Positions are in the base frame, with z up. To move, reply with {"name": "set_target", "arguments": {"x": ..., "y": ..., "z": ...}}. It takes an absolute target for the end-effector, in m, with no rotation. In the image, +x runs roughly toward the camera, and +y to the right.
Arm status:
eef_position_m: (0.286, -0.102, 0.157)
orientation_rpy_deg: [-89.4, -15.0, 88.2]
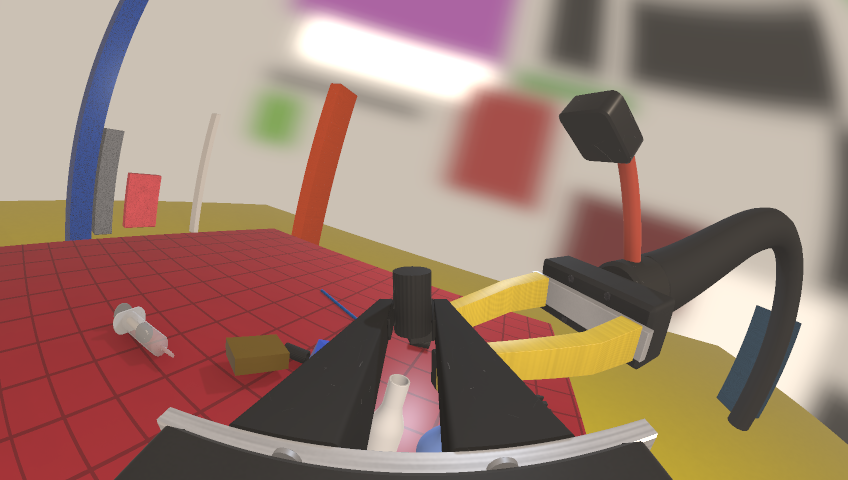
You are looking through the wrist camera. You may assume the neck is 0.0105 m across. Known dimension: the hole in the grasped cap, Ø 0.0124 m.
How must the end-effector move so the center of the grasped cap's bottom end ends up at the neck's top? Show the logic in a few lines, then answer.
Now at (0.286, -0.102, 0.157)
Move by (-0.001, 0.001, -0.028)
x: 0.286 - 0.001 = 0.285
y: -0.102 + 0.001 = -0.101
z: 0.157 - 0.028 = 0.129
=> {"name": "set_target", "arguments": {"x": 0.285, "y": -0.101, "z": 0.129}}

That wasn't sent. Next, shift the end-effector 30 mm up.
{"name": "set_target", "arguments": {"x": 0.286, "y": -0.102, "z": 0.187}}

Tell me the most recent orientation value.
[-89.4, -15.0, 88.2]
